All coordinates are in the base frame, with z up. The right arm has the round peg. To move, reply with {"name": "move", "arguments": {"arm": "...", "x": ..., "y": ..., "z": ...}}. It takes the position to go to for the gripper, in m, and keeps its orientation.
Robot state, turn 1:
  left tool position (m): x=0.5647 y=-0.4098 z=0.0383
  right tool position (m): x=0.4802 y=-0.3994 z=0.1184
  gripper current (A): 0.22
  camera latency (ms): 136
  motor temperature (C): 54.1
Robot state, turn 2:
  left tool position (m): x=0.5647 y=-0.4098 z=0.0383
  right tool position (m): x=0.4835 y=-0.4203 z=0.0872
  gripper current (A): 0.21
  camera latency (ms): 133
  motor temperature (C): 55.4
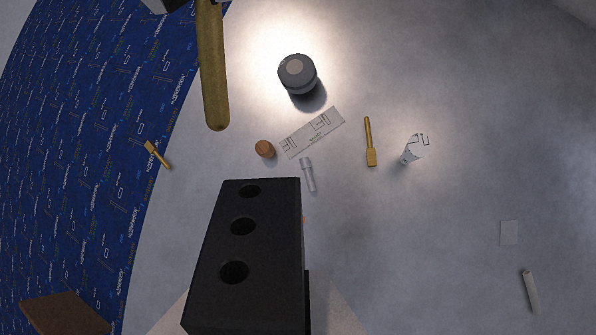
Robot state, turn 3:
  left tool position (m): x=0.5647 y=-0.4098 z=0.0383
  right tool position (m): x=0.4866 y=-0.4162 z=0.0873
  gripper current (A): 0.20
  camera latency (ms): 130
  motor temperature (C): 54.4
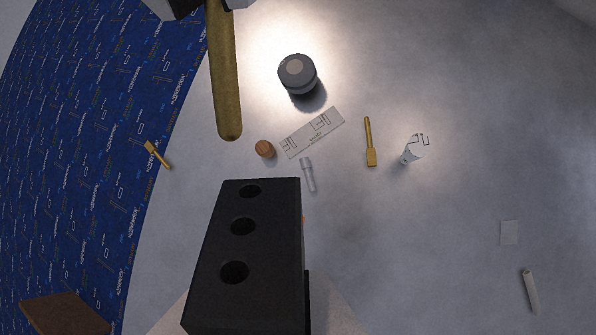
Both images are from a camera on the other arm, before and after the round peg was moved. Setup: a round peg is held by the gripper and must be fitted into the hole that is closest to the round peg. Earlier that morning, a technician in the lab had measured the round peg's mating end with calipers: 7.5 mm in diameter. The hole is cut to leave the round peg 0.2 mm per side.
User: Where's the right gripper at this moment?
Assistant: x=0.4866 y=-0.4162 z=0.0873
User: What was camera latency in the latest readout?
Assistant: 130 ms
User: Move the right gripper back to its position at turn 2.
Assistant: {"name": "move", "arguments": {"arm": "right", "x": 0.4835, "y": -0.4203, "z": 0.0872}}
